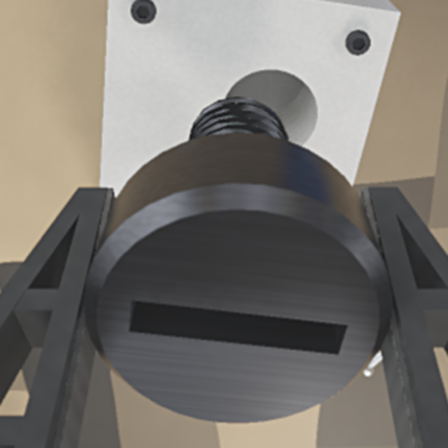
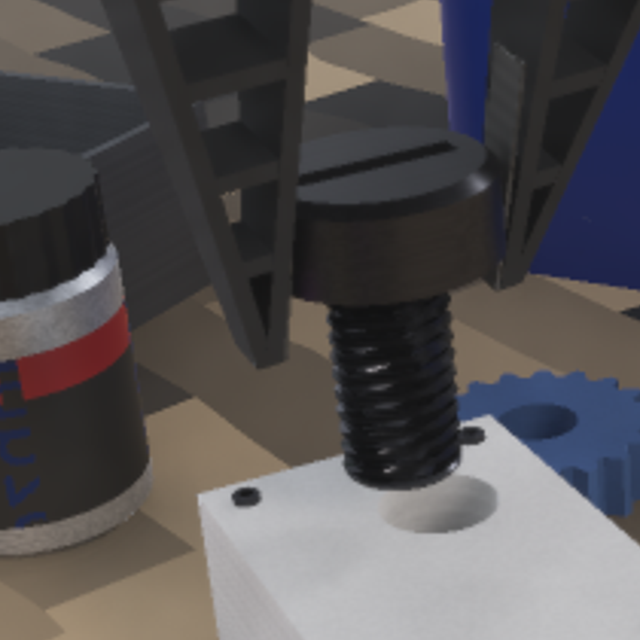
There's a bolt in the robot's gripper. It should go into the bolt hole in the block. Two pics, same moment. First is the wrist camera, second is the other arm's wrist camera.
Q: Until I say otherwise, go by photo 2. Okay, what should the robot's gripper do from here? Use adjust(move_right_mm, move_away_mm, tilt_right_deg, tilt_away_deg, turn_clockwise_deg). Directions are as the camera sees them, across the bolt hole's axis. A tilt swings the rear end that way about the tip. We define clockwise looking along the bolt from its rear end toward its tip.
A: adjust(4.1, 3.5, 0, 0, 0)

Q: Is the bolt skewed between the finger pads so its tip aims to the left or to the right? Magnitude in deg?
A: 0°
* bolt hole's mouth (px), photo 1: (269, 115)
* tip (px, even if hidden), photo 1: (238, 141)
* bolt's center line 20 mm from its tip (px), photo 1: (238, 209)
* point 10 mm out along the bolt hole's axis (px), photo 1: (272, 141)
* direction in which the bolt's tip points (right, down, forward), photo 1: [0.00, -0.47, 0.88]
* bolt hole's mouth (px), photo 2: (438, 503)
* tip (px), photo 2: (403, 464)
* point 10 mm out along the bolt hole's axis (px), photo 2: (432, 436)
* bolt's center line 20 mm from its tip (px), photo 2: (389, 324)
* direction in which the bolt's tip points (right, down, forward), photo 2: [0.12, 0.89, 0.45]
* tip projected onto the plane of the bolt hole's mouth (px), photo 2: (408, 518)
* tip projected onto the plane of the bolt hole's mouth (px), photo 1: (238, 120)

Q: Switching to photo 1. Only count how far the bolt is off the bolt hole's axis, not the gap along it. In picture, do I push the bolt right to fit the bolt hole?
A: Yes
